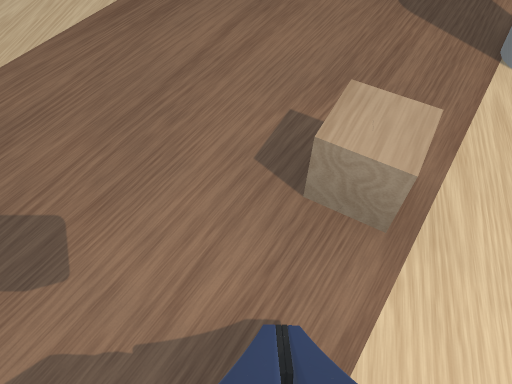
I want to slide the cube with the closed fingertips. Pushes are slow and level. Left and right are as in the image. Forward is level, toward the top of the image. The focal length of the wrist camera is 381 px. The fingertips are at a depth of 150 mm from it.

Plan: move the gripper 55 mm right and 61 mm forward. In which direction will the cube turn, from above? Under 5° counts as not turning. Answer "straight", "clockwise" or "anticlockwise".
anticlockwise

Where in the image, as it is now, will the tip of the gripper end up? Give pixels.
[387, 209]

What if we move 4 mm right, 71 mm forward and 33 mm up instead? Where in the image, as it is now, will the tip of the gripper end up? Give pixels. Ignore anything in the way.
[288, 147]

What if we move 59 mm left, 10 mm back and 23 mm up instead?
[106, 350]

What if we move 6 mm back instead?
[281, 354]
